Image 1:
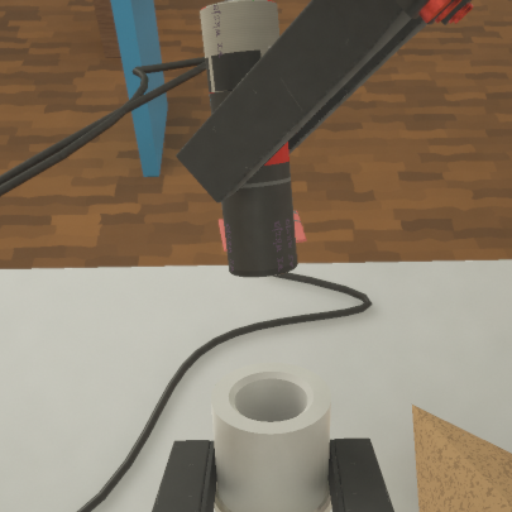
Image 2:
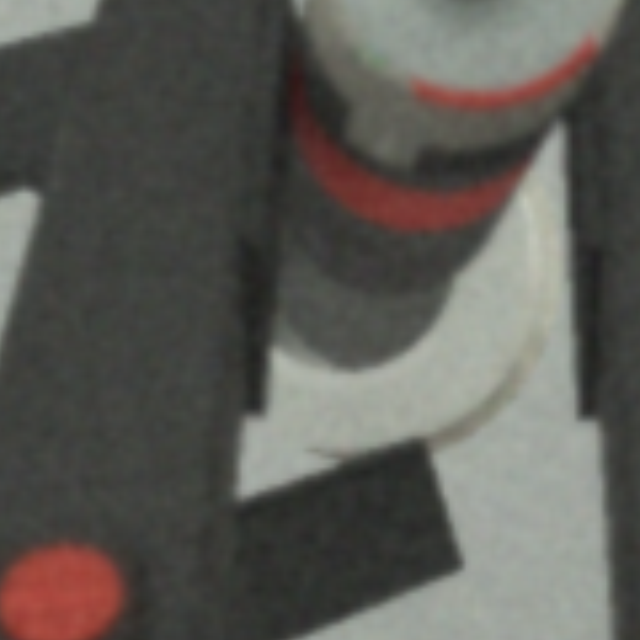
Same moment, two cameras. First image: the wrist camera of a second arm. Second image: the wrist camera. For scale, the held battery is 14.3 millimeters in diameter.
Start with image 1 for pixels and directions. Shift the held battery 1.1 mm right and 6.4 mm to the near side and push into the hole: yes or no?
No. Tilt the held battery's tail end 4 degrees right and 11 degrees to the near side, pivoting on its tip. Then make that move, and slide it straight in.
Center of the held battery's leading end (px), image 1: (263, 269)
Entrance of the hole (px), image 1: (271, 395)
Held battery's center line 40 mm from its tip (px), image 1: (243, 64)
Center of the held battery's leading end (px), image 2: (391, 176)
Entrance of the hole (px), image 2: (343, 250)
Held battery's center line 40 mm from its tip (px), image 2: (452, 5)
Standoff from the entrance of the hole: 27.4 mm
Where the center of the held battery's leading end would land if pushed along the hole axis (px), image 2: (424, 204)
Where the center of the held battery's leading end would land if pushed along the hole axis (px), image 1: (265, 378)
